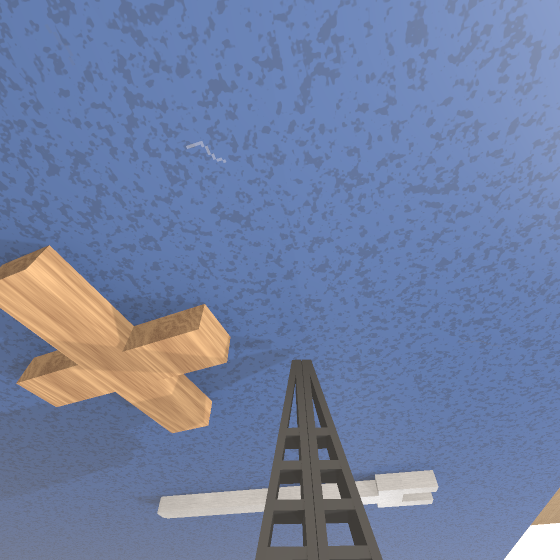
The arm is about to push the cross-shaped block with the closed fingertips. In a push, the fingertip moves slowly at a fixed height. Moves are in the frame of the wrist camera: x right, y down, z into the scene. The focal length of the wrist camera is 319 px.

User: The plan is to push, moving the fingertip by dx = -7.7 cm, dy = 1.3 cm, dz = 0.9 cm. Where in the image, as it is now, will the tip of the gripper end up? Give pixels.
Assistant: (118, 388)

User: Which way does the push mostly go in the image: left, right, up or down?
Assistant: left

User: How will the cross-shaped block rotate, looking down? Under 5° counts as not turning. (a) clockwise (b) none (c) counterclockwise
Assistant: a
